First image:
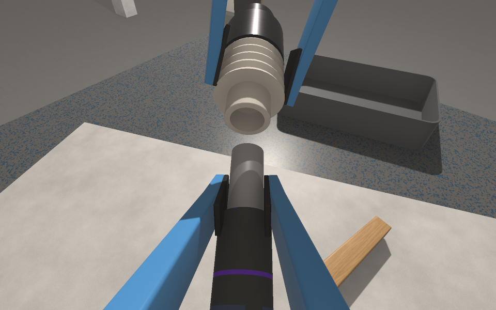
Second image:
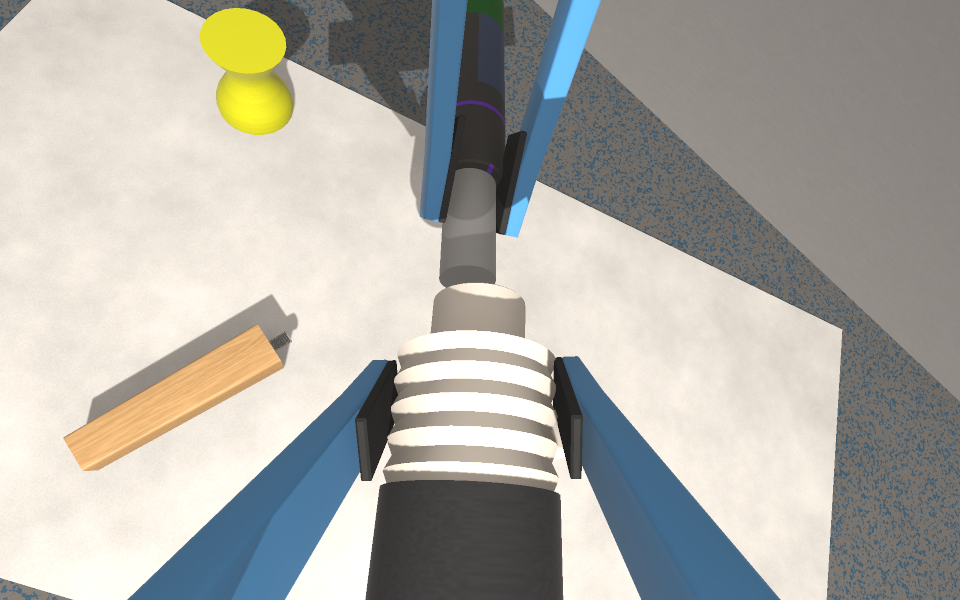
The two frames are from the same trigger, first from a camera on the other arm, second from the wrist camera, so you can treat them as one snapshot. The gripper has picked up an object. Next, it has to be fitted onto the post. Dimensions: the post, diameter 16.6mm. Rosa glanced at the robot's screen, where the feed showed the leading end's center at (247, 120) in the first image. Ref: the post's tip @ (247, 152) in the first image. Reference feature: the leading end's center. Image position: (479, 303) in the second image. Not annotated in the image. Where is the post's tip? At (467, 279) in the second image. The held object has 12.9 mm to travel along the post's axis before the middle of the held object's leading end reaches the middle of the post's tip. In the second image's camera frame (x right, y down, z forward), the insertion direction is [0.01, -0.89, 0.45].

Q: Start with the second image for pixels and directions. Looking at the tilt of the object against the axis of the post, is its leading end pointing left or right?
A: right
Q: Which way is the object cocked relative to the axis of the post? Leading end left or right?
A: right
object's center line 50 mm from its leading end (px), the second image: (469, 509)
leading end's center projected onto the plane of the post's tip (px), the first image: (246, 139)
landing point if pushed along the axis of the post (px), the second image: (480, 262)
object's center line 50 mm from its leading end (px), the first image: (252, 61)
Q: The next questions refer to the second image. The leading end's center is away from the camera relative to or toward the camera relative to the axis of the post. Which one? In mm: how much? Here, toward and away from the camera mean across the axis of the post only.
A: toward, 10 mm
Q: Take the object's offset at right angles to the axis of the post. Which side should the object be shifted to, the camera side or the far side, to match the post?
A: The far side, 10 mm.
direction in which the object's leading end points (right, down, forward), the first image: [-0.06, 0.81, -0.58]
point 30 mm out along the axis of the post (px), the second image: (464, 378)
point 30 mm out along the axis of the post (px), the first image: (249, 111)
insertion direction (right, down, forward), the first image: [-0.03, 0.82, -0.57]
